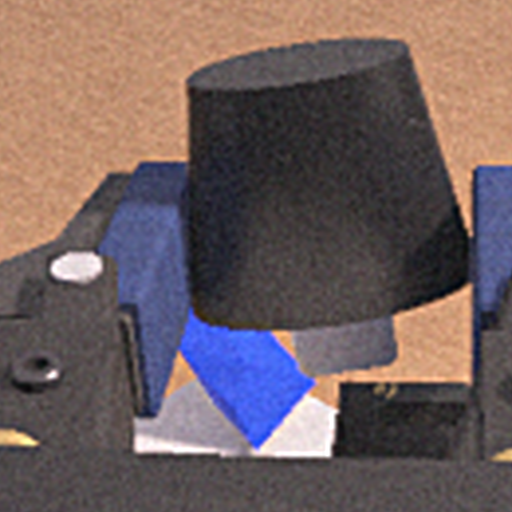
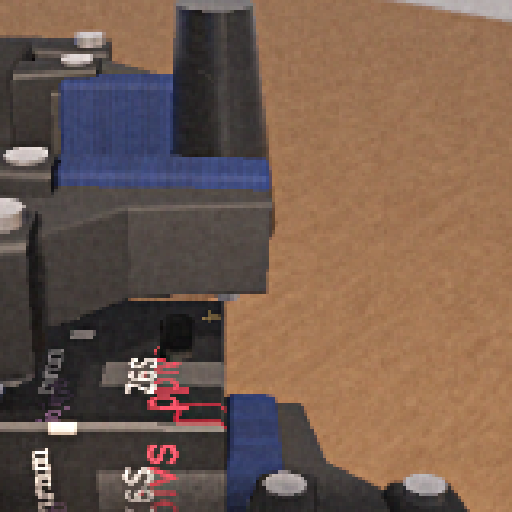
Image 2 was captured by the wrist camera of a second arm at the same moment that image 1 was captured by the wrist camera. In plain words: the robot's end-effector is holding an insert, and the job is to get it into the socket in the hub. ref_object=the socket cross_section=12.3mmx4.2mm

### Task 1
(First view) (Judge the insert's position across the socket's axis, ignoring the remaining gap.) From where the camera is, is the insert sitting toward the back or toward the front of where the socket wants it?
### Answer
back

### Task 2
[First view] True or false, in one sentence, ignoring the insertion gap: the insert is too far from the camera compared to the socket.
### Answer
True, it is too far from the camera.

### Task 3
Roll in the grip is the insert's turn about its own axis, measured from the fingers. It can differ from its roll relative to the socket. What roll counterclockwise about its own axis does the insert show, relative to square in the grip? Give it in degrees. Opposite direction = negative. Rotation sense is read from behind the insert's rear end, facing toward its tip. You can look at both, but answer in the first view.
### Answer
8

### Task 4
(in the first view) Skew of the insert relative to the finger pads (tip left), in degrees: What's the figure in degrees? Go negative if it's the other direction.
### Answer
-6

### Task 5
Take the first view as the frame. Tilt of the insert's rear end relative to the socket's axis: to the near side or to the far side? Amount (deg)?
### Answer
2° to the near side

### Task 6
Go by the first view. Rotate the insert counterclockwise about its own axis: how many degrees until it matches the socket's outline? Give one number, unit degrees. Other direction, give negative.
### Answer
-8
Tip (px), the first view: (348, 363)
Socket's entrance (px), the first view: (433, 413)
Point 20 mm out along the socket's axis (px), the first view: (434, 253)
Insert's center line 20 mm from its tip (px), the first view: (321, 209)
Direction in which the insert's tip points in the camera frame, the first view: [0.10, 0.85, 0.51]
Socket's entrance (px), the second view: (176, 336)
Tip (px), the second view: (223, 287)
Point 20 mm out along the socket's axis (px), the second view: (173, 182)
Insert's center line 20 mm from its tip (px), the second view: (218, 135)
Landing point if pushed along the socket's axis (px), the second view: (223, 301)
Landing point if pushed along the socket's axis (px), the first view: (349, 379)

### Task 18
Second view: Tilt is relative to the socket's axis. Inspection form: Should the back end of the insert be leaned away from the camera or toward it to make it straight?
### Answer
The back end should be leaned 6° toward the camera.

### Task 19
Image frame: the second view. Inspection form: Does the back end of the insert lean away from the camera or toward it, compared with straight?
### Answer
The back end leans 6° away from the camera.
